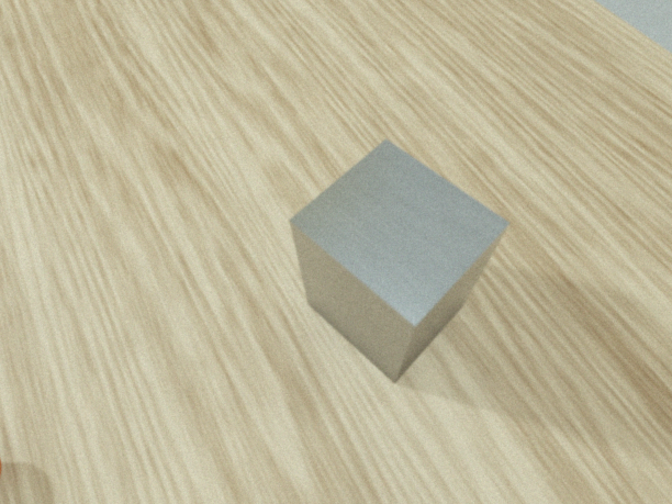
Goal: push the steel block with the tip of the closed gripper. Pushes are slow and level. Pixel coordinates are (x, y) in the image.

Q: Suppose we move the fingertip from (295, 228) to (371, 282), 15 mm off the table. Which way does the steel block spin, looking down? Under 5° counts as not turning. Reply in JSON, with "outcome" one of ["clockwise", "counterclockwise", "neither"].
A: {"outcome": "neither"}
